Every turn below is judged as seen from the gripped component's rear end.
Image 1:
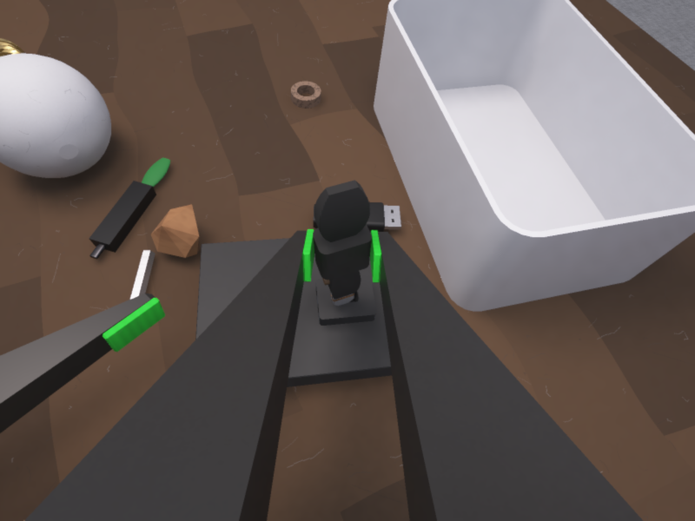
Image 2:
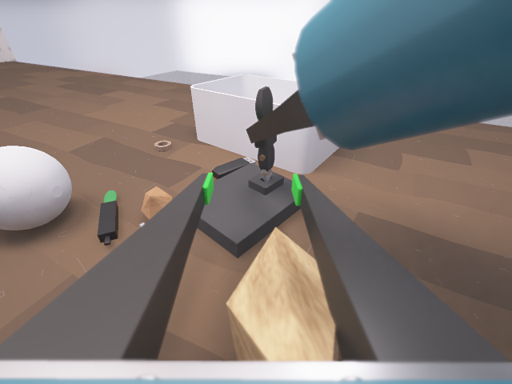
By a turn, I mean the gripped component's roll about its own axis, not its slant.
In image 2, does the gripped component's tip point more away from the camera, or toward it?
Away

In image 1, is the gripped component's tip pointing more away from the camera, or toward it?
Away

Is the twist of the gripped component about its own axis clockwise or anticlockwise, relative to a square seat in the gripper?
Anticlockwise
